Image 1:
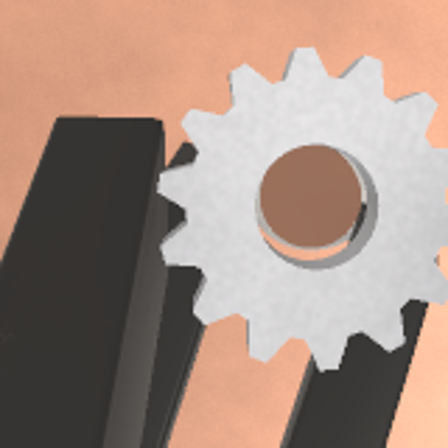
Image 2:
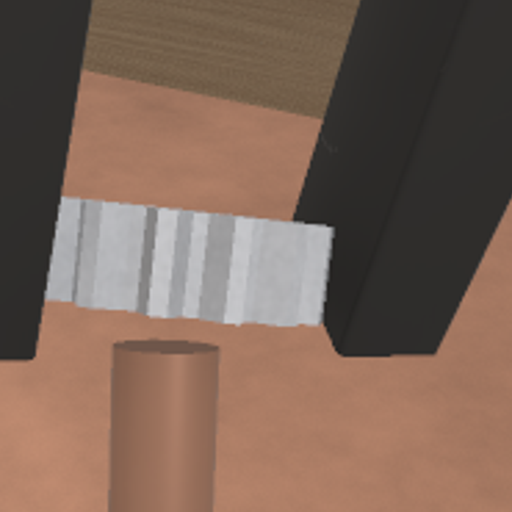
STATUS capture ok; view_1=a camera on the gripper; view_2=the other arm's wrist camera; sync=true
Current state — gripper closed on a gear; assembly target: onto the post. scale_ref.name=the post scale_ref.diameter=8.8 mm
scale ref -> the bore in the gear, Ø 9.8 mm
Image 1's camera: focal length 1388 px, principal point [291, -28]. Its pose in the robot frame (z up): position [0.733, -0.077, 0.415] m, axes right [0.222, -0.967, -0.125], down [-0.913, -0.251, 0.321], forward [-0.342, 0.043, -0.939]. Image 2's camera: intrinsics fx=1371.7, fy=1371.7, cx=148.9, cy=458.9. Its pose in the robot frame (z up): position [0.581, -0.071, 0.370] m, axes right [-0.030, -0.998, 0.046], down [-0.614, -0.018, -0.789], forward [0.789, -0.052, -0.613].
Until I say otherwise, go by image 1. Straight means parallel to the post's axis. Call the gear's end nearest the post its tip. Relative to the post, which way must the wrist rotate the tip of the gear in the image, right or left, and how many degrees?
Right, 5 degrees
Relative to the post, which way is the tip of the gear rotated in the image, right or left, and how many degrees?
Left, 5 degrees
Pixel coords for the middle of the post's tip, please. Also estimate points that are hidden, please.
[310, 196]
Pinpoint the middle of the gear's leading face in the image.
[309, 201]
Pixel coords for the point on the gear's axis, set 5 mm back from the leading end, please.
[314, 204]
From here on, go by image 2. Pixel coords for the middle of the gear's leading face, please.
[166, 305]
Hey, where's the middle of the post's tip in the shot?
[165, 346]
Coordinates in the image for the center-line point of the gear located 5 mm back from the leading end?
[173, 242]
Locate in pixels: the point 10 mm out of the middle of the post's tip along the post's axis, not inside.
[169, 221]
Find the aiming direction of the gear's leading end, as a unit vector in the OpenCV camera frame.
[-0.11, 0.98, 0.19]
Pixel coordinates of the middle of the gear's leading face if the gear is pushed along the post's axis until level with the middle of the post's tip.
[165, 346]
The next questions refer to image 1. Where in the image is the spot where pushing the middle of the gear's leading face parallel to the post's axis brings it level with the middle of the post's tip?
[309, 198]
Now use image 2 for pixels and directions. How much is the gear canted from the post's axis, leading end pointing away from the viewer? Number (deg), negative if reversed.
-1
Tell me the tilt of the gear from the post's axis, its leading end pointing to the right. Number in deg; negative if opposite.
-5
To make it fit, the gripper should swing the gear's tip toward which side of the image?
Right
